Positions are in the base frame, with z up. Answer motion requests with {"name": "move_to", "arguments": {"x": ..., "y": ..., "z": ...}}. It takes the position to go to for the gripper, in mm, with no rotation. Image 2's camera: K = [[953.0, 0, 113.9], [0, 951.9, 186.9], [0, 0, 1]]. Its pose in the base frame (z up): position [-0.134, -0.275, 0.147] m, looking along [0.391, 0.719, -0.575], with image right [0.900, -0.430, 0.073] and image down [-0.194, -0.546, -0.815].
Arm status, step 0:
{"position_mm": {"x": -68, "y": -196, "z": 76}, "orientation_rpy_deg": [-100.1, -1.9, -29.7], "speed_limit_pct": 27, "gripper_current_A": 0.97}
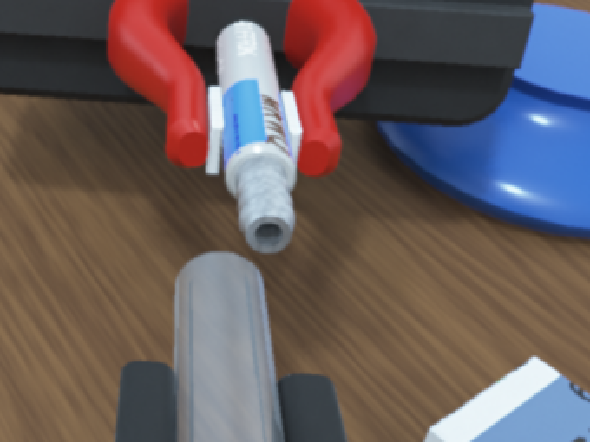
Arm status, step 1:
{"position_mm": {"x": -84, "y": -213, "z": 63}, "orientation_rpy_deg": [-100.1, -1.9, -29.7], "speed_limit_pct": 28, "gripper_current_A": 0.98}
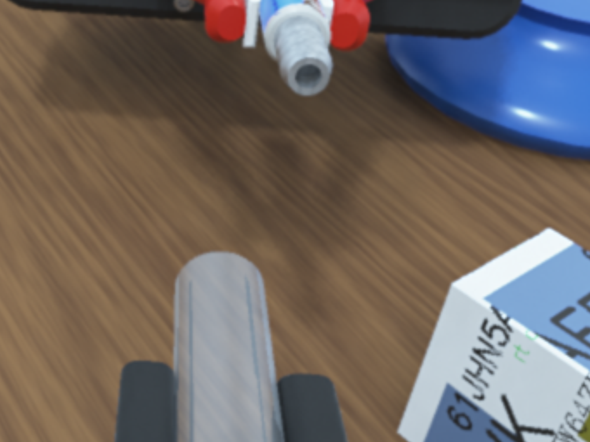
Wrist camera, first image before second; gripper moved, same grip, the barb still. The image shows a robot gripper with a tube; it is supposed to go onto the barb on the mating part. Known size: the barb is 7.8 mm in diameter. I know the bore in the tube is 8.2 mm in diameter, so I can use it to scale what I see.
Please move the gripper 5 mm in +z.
{"name": "move_to", "arguments": {"x": -84, "y": -213, "z": 68}}

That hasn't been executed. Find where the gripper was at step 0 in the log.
{"x": -68, "y": -196, "z": 76}
